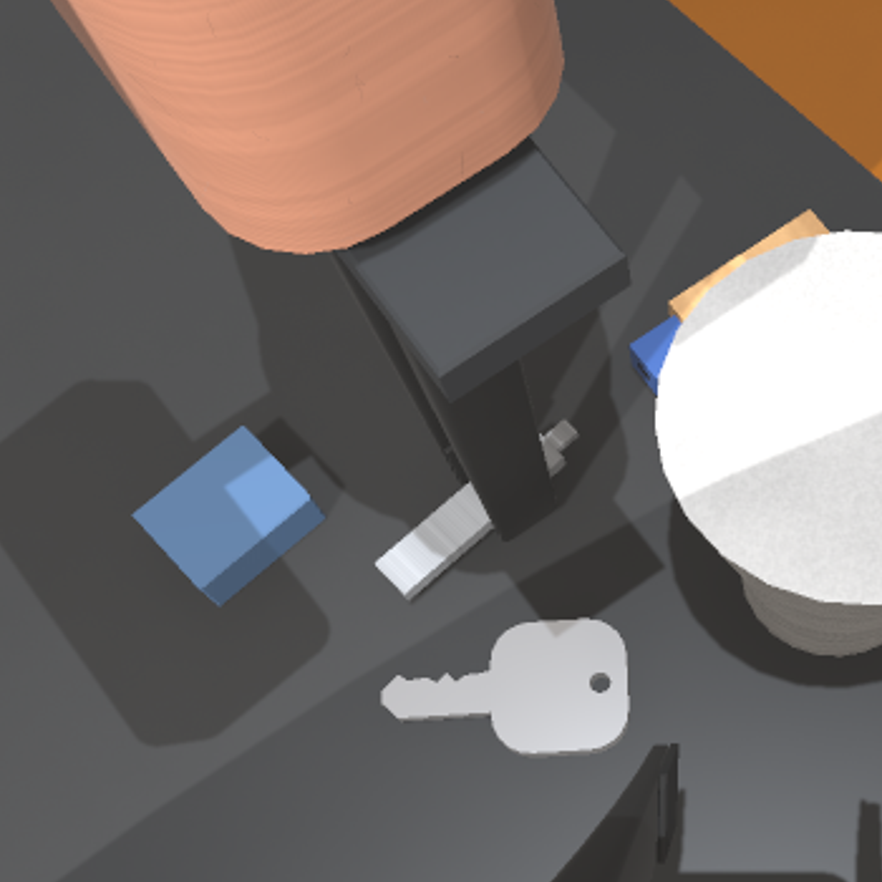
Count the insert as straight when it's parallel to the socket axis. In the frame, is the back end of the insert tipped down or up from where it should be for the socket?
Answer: down

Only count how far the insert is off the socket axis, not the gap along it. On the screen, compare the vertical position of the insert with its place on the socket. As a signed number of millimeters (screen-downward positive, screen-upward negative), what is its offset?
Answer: +1.3 mm

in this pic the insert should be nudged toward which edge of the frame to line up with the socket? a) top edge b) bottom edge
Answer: a
